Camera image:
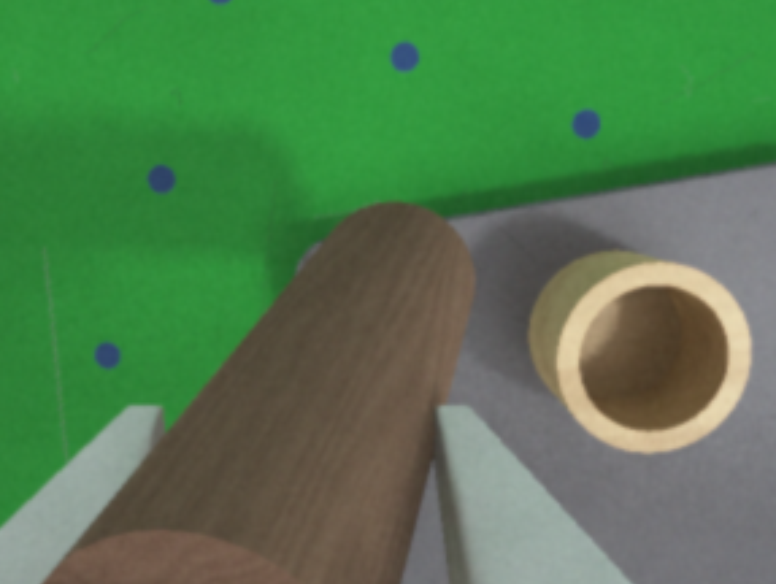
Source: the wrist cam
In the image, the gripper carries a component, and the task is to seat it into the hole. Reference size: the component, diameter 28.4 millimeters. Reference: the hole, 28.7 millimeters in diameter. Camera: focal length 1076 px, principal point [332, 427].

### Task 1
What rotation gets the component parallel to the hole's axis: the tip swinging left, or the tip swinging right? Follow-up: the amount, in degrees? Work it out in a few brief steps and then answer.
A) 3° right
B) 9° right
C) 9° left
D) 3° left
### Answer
Tip at [394, 281]
50 mm back along its center line: [343, 382]
If it were straight, that would be at [404, 315]
The difference has a component of 60.3 px left
At about 7.47 px/mm, that's 60.3 / 7.47 = 8.1 mm
Its back end leans asin(8.1 / 50) = 9° that way, so its tip points right
Answer: C
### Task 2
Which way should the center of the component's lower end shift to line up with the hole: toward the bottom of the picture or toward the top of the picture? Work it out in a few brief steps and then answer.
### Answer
Tip at [394, 281], hole at [653, 359]
Gap along the axis ≈ 14.5 mm
Pushed straight in, it lands at [392, 274]
Its miss has a component of 83.8 px toward the top of the picture
Scale that way ≈ 5.21 px/mm
Offset = 83.8 / 5.21 = 16.1 mm
Answer: down
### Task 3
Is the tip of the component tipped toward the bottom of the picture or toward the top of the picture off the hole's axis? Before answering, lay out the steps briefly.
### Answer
Tip at [394, 281]
50 mm back along its center line: [343, 382]
If it were straight, that would be at [404, 315]
The difference has a component of 68.9 px toward the bottom of the picture
At about 7.4 px/mm, that's 68.9 / 7.4 = 9.3 mm
Its back end leans asin(9.3 / 50) = 11° that way, so its tip points toward the top of the picture
Answer: up
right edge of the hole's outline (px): [728, 359]
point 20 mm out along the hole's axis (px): [683, 377]
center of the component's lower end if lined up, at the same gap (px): [674, 372]
